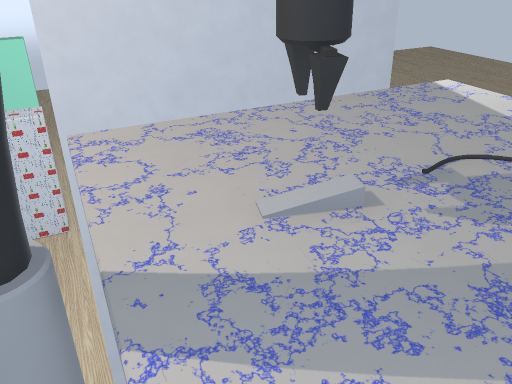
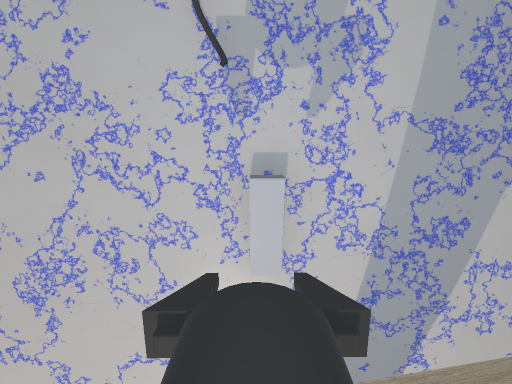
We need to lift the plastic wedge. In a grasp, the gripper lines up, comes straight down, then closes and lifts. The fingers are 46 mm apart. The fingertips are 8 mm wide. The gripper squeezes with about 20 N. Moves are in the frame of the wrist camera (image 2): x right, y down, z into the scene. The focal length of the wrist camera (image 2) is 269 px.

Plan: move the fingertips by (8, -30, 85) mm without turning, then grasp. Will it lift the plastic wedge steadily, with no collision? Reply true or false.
true

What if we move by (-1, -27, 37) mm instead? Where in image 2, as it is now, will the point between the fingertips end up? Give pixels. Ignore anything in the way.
(254, 227)

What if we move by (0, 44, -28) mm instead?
(256, 382)
